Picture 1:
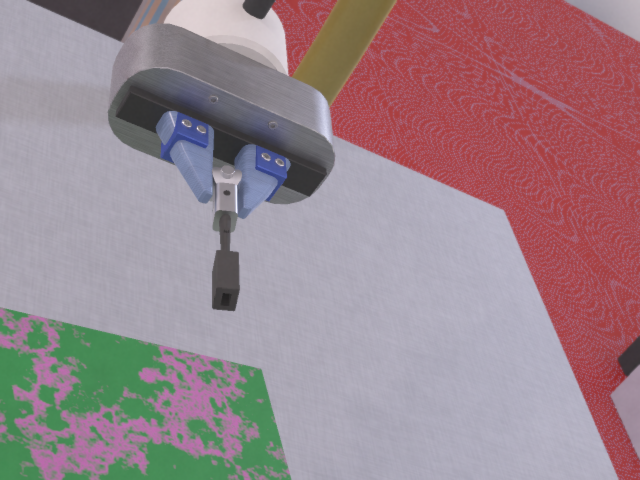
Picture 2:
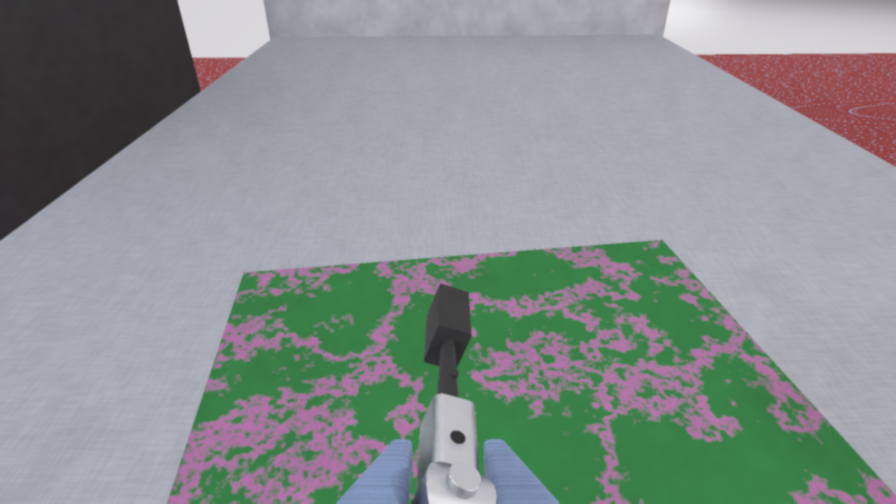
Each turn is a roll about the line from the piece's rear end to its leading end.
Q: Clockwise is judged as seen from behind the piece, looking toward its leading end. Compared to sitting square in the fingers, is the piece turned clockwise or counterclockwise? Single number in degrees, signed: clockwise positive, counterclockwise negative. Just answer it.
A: 19.6
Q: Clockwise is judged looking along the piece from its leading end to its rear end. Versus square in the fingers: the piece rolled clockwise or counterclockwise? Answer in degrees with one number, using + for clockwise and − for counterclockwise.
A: -19.6
